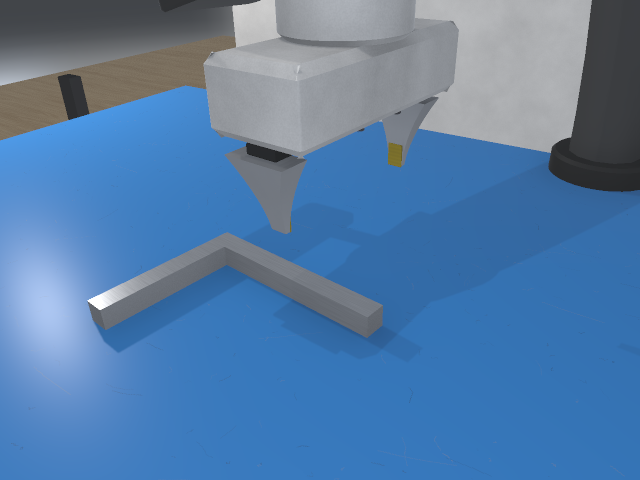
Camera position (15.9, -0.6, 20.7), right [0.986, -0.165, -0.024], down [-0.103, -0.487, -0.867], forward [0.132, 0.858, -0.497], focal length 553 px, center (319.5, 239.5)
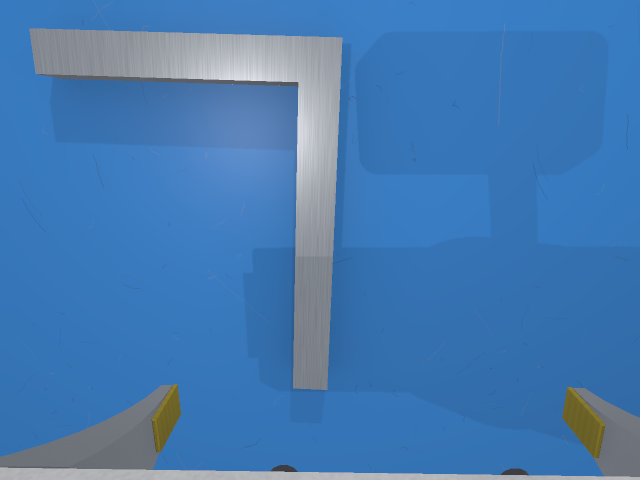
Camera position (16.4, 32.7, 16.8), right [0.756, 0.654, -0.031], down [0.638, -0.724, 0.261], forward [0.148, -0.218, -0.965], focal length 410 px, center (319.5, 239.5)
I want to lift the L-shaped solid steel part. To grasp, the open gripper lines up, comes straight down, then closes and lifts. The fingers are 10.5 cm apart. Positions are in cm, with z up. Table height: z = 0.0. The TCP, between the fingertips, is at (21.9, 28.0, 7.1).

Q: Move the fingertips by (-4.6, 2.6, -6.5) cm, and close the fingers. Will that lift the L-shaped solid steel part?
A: Yes

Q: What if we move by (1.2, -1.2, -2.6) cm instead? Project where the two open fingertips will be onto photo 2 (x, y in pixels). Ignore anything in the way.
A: (214, 394) and (518, 397)

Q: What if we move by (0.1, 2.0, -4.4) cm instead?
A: (254, 290) and (542, 290)

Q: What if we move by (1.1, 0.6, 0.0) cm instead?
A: (224, 407) and (609, 411)

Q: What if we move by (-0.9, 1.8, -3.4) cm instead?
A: (225, 288) and (534, 288)
